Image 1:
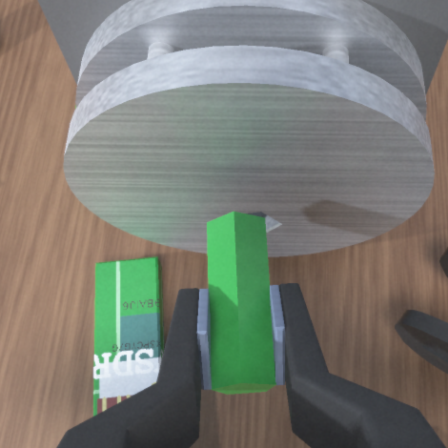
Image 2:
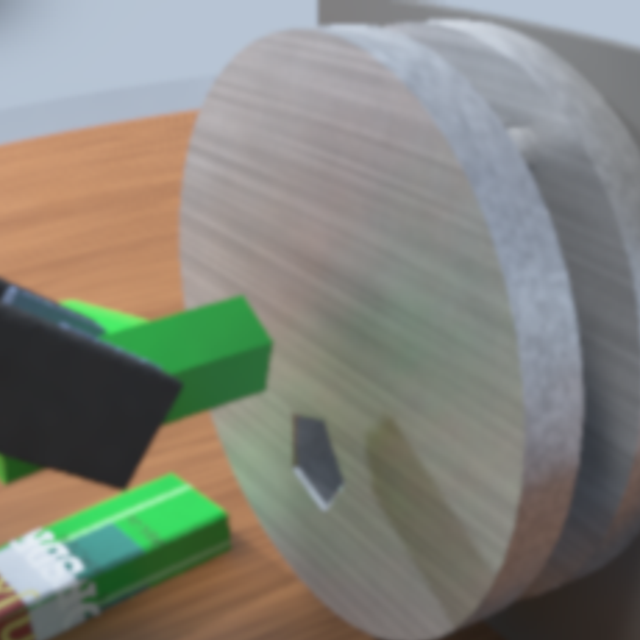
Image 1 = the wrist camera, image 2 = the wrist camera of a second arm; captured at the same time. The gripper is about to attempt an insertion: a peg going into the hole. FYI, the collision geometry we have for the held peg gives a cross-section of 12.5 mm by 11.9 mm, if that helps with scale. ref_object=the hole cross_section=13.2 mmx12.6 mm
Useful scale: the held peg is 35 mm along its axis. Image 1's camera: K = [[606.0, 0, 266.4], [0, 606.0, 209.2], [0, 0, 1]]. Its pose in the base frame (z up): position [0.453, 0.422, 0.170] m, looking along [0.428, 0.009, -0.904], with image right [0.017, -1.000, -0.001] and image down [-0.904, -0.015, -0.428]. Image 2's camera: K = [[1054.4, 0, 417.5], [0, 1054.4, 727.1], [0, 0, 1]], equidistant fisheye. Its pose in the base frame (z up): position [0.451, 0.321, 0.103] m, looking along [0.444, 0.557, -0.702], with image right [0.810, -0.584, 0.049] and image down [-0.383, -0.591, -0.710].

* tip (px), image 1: [236, 224]
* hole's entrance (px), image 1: [252, 223]
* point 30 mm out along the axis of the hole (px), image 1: [248, 344]
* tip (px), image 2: [246, 343]
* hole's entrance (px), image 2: [314, 459]
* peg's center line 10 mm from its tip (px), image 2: [175, 365]
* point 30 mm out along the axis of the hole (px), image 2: [107, 529]
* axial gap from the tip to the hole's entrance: 0.82 cm
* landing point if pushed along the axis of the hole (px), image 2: [303, 329]
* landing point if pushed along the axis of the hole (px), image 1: [238, 190]

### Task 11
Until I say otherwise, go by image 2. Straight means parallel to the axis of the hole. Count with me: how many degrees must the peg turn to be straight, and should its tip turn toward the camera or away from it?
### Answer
4 degrees, toward the camera.

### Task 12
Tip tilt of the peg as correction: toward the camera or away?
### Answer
As correction, the tip should be tilted 4° toward the camera.

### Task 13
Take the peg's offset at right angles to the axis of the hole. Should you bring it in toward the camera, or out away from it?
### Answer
Out away from it

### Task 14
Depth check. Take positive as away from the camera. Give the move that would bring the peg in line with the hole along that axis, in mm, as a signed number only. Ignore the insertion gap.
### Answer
+6.9

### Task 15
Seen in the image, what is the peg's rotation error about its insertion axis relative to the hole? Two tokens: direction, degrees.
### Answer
anticlockwise 21

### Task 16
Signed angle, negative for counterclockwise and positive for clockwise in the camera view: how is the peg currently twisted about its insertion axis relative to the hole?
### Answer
-21°

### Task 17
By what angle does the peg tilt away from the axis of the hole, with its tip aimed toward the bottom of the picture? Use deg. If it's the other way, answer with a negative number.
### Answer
-2

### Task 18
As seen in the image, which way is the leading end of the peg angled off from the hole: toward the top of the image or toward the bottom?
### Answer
top

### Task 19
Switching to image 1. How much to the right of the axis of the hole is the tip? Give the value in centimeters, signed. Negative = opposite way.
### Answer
-0.35

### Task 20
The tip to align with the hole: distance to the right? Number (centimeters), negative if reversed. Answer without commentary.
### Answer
0.35

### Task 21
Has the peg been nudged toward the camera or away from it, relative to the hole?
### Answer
Toward it

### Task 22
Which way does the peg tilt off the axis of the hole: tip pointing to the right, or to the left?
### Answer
left
